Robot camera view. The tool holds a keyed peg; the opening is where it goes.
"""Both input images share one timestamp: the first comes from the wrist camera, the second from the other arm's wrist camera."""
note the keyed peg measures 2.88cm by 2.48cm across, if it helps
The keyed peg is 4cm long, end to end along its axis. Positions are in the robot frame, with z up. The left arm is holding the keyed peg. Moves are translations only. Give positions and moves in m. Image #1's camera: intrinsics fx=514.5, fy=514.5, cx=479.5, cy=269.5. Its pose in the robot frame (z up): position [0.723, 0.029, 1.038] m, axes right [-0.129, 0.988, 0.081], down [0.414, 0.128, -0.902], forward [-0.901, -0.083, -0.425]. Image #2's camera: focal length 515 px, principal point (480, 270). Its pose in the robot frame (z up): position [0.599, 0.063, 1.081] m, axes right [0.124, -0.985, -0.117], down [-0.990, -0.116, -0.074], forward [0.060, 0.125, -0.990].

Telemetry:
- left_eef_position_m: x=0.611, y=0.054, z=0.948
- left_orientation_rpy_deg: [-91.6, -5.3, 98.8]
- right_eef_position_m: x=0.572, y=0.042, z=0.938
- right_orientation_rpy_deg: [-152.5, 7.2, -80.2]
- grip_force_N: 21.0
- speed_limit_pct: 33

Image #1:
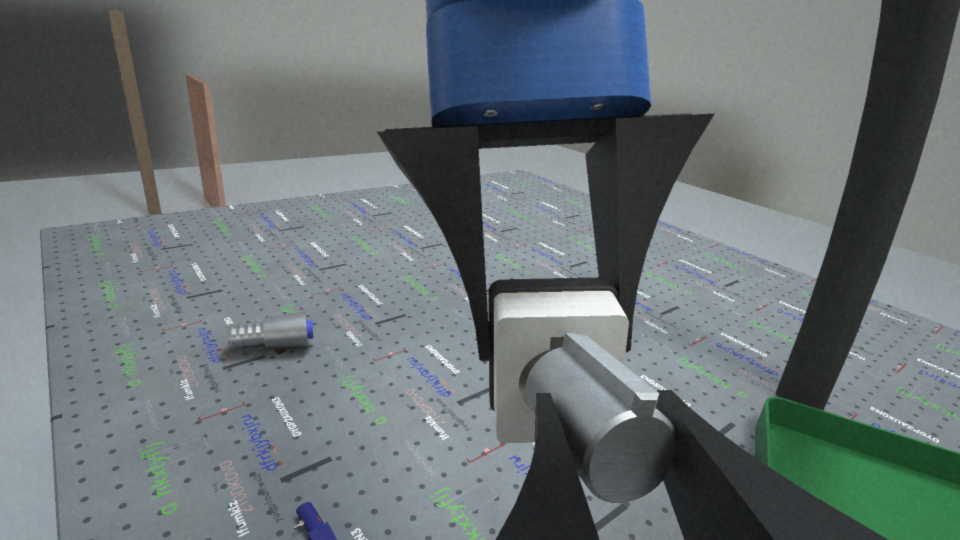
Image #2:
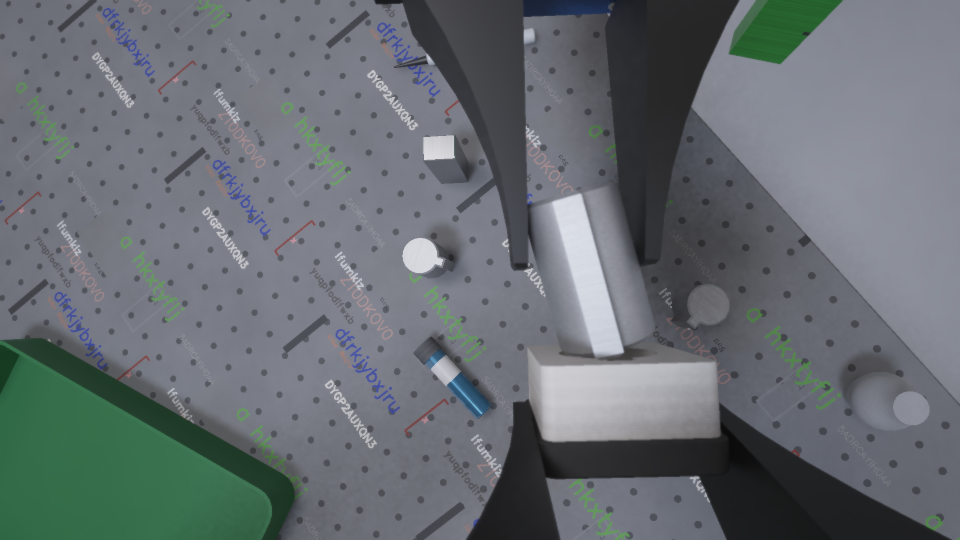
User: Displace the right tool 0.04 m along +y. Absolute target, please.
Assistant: x=0.572, y=0.082, z=0.938
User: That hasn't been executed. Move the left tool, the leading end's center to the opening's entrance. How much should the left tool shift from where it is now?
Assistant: x=-0.003, y=-0.001, z=-0.003
